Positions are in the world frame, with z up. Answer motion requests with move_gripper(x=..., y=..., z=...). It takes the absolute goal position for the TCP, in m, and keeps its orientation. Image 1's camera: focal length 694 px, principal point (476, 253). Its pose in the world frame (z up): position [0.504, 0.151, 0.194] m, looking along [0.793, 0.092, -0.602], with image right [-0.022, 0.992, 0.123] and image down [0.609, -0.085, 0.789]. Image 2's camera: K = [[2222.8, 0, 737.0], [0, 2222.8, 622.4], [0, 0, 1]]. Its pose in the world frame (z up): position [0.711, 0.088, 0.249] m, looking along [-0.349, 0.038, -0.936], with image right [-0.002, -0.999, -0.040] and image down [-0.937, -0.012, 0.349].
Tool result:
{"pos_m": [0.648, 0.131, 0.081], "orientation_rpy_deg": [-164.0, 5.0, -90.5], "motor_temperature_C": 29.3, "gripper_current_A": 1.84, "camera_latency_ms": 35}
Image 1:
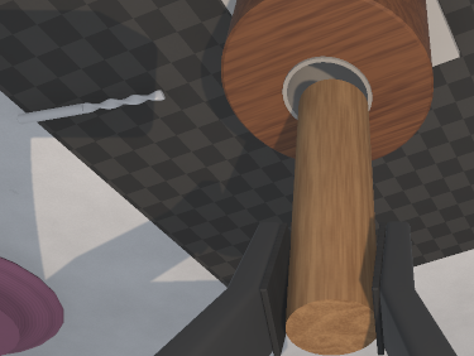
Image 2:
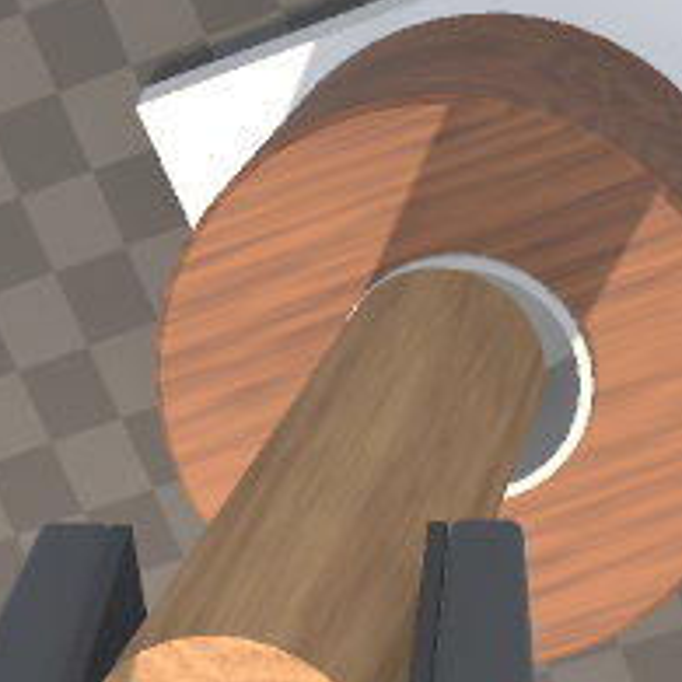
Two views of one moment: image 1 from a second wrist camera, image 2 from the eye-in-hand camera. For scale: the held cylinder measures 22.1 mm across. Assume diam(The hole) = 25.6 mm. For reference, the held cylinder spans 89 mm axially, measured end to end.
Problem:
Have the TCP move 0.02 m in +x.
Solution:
move_gripper(x=0.668, y=0.131, z=0.081)
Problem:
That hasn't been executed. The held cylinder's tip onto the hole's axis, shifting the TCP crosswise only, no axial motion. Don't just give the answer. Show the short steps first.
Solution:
Now at [0.648, 0.131, 0.081]
Move by [-0.003, -0.002, 0.000]
x: 0.648 - 0.003 = 0.645
y: 0.131 - 0.002 = 0.129
z: 0.081 + 0.000 = 0.081
Final answer: move_gripper(x=0.645, y=0.129, z=0.081)
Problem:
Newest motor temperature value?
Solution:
29.3 C
